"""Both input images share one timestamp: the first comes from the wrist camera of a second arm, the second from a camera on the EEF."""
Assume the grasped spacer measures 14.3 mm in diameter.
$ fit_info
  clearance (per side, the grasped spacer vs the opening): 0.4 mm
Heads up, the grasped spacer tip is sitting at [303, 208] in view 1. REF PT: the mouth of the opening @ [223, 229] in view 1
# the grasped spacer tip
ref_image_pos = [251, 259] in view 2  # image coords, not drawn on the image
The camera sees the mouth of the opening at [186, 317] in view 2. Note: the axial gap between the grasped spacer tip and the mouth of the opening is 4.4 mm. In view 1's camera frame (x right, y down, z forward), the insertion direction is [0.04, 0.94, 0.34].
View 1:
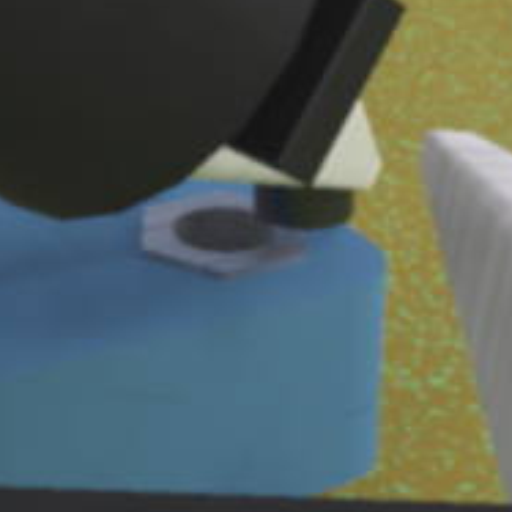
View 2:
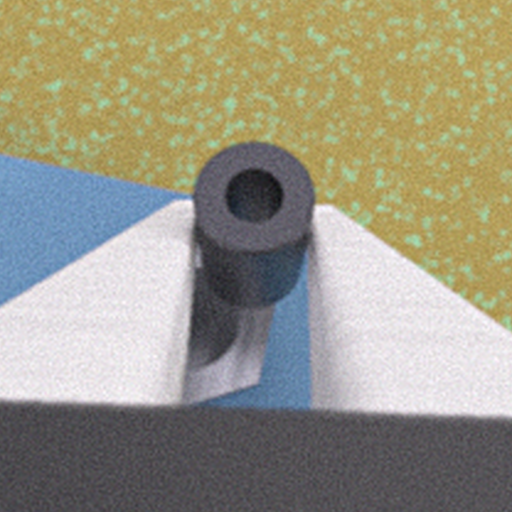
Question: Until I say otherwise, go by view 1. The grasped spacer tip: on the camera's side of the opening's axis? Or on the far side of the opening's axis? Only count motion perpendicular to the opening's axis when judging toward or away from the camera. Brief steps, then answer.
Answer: View 1: tip at [303, 208], opening at [223, 229]
View 2: tip at [251, 259], opening at [186, 317]
Let g be the gap along the axis, d the offset away from view 1's camera, and s the offset to the right in view 1
s ≈ 11.3 mm
In view 1 it looks 3.3 mm out along the axis: 0.9 g + 0.44 d - 0.01 s = 3.3
In view 2 it looks 6.0 mm out along the axis: 0.27 g + 0.81 d + 0.52 s = 6.0
Solving: g = 4.4 mm, d = -1.3 mm
So: camera's side

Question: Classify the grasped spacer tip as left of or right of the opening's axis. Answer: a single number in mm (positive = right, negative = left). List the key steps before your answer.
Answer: Tip at [303, 208], opening at [223, 229]
Gap along the axis ≈ 4.4 mm
Pushed straight in, it lands at [302, 236]
Its miss has a component of 79.4 px right
Scale that way ≈ 7.01 px/mm
Offset = 79.4 / 7.01 = 11.3 mm
So: 11.3
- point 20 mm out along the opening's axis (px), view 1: [224, 100]
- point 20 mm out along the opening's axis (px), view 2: [177, 273]
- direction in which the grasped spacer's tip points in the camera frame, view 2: [-0.02, 0.40, 0.92]
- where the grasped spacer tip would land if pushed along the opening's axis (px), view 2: [251, 268]
